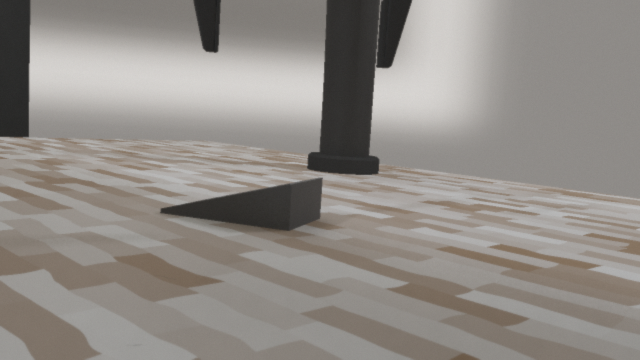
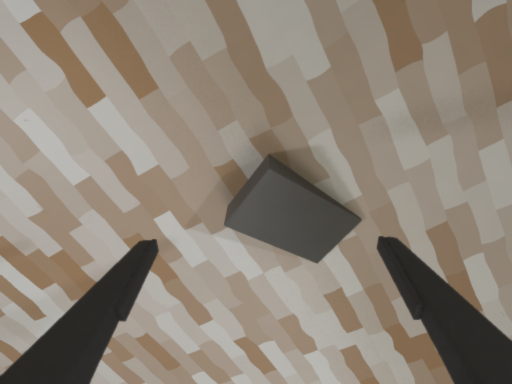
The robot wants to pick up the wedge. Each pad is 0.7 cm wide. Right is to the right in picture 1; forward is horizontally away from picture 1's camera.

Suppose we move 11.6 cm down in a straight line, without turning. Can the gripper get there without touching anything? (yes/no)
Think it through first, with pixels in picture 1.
Path of the gripper's tip: (301, 60) to (289, 258)
Height above the table: 9.8 cm to -1.7 cm
After 9.9 cm, a finger hits the table at (208, 228).
Answer: no
